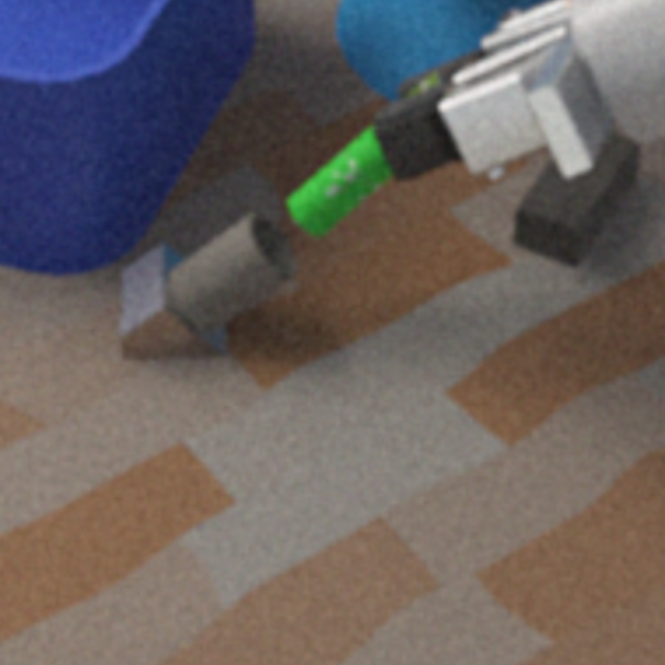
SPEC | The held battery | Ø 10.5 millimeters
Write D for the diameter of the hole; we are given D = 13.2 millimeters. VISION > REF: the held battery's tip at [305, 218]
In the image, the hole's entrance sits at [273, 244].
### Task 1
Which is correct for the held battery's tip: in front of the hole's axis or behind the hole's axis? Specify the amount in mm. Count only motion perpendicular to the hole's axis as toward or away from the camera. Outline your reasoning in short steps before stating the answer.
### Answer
Tip at [305, 218], hole at [273, 244]
Gap along the axis ≈ 6.0 mm
Pushed straight in, it lands at [284, 232]
Its miss has a component of 15.9 px away from the viewer
Scale that way ≈ 2.0 px/mm
Offset = 15.9 / 2.0 = 8.0 mm
So: Behind, 8.0 mm

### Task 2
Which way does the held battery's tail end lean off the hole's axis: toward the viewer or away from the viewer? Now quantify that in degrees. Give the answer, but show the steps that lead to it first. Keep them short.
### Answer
If it were straight, the held battery would be seen about 66° from end-on
It's seen about 67° from end-on
Its tail end leans 67 - 66 = 1° away from the viewer, so its tip points toward the viewer
So: Away, 1°

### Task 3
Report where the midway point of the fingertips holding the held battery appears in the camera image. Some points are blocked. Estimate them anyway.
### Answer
[404, 130]

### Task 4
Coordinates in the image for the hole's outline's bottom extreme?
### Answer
[290, 271]

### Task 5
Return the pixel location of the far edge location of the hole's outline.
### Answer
[284, 237]

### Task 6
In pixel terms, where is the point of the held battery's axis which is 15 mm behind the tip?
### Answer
[354, 175]

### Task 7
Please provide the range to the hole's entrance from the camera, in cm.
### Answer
47.7 cm

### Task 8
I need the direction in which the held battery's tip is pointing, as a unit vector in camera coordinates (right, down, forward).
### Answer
[-0.70, 0.65, 0.28]

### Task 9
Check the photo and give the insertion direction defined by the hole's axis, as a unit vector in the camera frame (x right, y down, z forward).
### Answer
[-0.76, 0.58, 0.30]

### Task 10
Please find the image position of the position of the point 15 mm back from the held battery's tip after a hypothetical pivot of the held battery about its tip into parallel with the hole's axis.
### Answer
[358, 181]

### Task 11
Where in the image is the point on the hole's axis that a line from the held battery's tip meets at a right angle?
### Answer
[294, 230]
